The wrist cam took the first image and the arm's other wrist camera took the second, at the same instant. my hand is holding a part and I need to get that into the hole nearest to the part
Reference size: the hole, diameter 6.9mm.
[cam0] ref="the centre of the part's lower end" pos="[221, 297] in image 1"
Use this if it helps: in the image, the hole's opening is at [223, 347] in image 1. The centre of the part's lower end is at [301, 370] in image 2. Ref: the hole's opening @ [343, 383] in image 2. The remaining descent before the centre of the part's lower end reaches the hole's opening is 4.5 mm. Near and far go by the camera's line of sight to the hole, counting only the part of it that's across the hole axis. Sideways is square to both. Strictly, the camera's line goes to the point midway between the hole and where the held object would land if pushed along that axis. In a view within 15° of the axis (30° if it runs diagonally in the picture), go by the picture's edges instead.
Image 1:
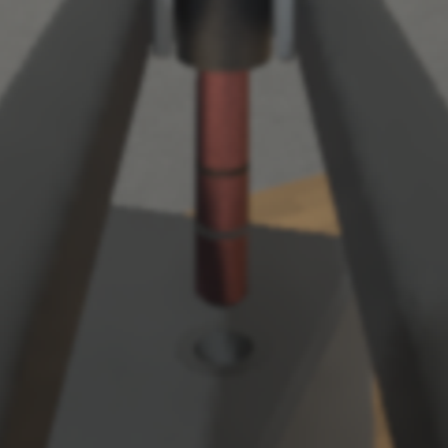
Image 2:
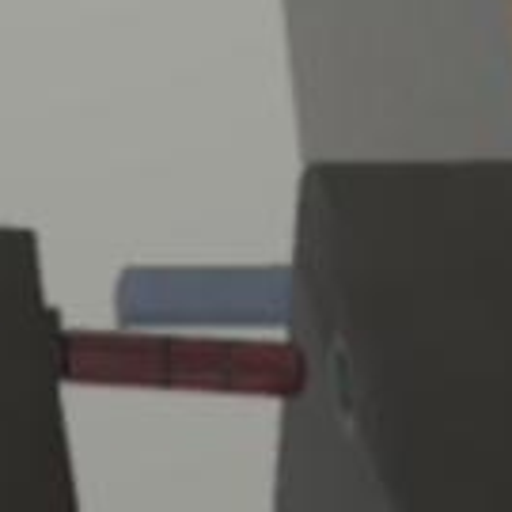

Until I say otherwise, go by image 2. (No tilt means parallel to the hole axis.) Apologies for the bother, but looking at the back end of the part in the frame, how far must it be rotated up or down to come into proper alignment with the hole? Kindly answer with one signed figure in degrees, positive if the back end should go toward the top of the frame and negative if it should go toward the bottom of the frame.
-3°

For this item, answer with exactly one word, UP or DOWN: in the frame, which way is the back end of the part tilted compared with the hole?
UP

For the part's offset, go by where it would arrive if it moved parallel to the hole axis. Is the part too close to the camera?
No.

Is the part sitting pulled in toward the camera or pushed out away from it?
Pushed out away from the camera, 2.8 mm.

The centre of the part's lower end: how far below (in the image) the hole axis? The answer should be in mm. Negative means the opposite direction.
-1.5

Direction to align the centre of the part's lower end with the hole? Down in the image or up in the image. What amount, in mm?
1.5 mm down
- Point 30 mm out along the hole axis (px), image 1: [207, 103]
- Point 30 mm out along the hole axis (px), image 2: [96, 385]
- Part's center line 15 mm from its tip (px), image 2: [180, 363]
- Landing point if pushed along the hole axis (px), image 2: [337, 370]
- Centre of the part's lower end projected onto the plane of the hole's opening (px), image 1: [223, 332]
